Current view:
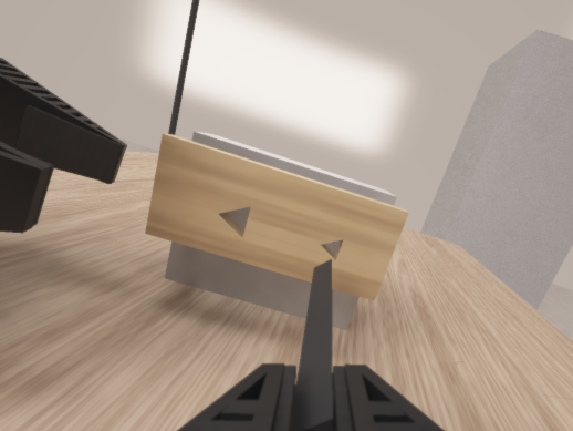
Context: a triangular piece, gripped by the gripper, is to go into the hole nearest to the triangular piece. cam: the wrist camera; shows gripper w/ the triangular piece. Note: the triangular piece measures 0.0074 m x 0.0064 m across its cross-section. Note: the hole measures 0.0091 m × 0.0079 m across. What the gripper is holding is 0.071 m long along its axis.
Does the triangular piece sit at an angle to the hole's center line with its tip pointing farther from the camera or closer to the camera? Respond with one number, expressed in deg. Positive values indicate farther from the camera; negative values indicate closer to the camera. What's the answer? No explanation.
1
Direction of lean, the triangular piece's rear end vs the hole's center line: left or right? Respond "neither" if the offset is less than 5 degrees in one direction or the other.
neither
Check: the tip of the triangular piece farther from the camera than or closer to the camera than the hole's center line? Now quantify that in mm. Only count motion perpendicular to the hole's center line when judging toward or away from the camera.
farther, 4.3 mm
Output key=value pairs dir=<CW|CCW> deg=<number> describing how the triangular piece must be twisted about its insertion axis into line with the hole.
dir=CW deg=16
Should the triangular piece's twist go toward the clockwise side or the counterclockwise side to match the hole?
clockwise
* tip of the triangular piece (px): [325, 268]
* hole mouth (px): [333, 248]
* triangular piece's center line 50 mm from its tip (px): [321, 351]
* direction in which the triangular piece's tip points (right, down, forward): [0.03, -0.26, 0.97]
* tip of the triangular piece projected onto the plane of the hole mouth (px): [325, 260]
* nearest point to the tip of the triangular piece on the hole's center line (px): [334, 256]
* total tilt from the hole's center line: 2 degrees
